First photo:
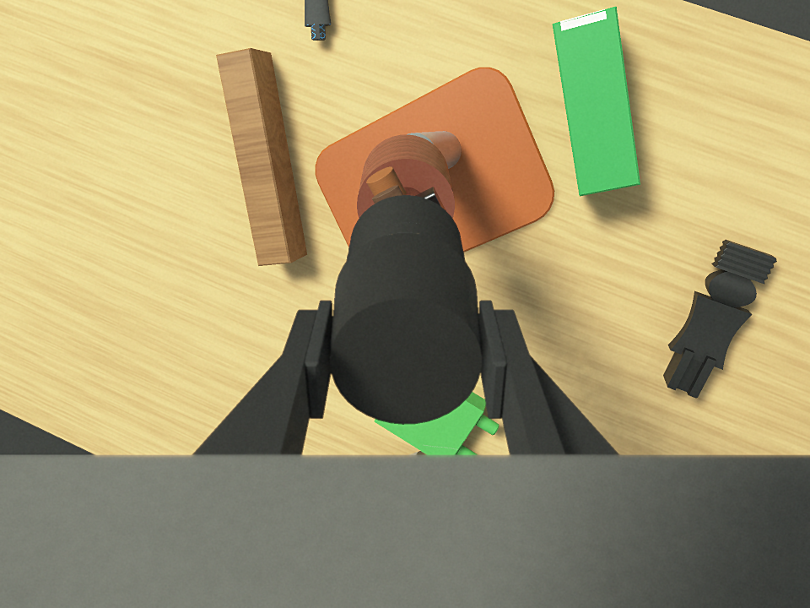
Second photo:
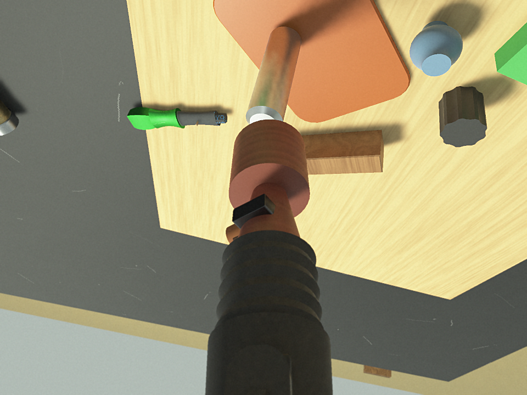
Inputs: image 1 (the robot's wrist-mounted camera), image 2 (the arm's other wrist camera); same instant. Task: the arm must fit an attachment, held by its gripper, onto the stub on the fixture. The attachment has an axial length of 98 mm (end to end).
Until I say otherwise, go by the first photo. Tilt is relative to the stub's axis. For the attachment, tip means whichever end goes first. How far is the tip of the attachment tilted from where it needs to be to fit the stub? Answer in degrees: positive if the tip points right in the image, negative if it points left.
-14°

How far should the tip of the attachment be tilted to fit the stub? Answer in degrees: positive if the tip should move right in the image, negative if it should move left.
+14°

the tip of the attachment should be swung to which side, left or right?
right

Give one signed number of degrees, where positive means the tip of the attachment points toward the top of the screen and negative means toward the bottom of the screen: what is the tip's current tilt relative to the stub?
13

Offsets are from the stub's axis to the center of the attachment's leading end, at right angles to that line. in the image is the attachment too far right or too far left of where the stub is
too far right

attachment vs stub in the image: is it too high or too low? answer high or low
low

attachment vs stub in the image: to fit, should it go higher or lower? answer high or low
high

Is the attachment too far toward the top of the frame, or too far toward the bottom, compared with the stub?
Too far toward the bottom
